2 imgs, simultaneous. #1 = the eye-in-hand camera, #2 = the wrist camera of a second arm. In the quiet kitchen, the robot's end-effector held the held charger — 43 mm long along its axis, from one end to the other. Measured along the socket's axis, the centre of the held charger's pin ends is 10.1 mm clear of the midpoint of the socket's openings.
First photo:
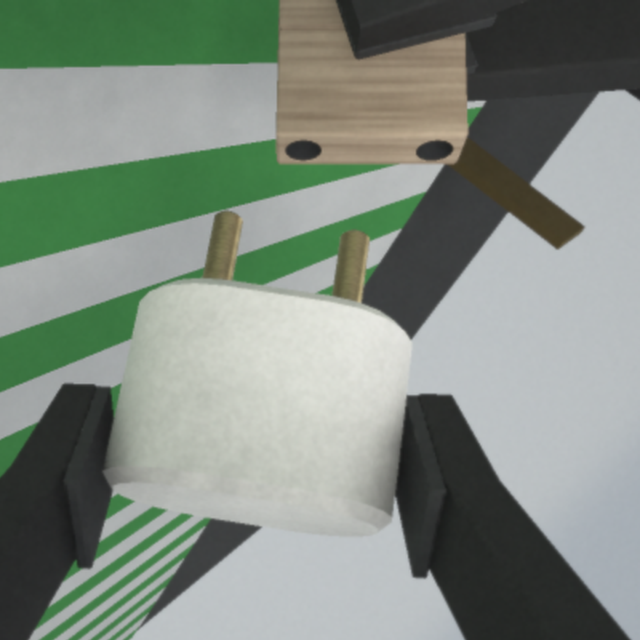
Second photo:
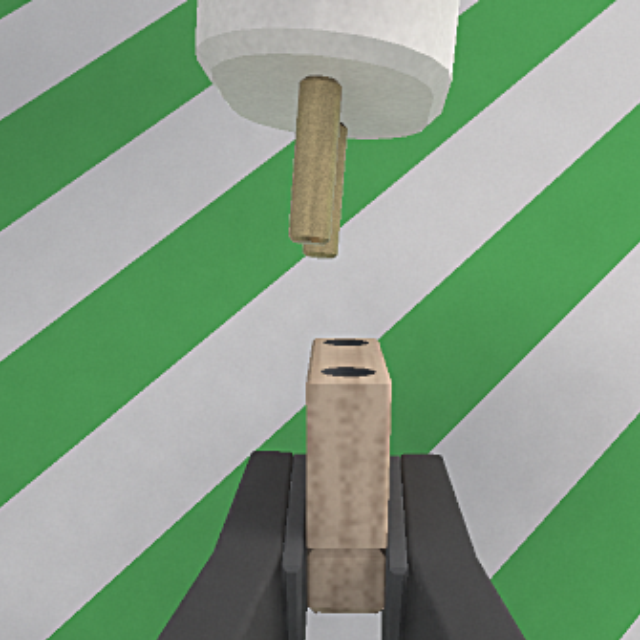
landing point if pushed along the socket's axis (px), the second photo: (314, 340)
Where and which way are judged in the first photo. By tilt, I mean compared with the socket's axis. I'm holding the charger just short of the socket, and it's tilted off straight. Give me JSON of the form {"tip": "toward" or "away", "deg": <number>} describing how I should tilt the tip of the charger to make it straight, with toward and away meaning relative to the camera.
{"tip": "toward", "deg": 5}
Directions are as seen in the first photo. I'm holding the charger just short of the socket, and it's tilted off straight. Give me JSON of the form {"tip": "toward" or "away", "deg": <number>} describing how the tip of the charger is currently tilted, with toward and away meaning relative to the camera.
{"tip": "away", "deg": 5}
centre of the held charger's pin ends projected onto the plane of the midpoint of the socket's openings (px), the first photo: (293, 164)
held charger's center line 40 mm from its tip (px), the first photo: (248, 488)
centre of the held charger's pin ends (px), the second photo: (314, 251)
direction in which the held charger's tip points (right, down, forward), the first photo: [0.16, -0.95, 0.26]
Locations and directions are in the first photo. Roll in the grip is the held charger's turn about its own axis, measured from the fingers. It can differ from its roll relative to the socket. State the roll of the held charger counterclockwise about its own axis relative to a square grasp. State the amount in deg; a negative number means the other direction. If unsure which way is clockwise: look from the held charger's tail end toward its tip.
0
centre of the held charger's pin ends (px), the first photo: (292, 226)
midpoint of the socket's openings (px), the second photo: (347, 355)
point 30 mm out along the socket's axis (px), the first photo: (368, 348)
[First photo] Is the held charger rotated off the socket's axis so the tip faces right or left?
right
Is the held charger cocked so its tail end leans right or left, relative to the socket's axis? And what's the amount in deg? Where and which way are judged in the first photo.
left, 7°
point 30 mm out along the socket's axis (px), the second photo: (350, 40)
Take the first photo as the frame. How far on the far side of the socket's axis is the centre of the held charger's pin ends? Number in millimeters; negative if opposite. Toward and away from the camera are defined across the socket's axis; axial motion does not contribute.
3.1
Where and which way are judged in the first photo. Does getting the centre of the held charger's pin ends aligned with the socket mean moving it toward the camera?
yes
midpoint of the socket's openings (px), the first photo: (368, 150)
